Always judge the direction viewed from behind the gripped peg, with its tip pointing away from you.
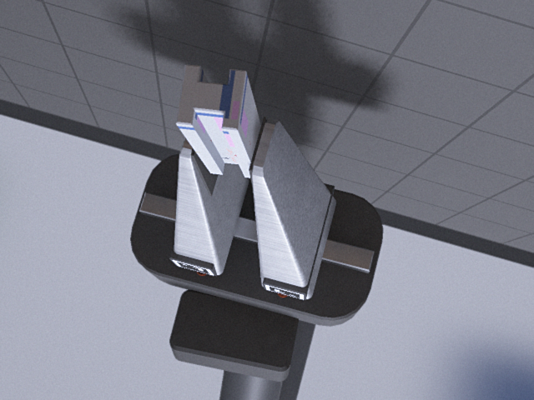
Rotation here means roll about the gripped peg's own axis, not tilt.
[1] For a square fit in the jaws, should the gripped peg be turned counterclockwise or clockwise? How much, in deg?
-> counterclockwise, 8°
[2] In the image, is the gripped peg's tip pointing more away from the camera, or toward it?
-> toward
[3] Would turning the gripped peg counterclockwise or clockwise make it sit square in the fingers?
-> counterclockwise
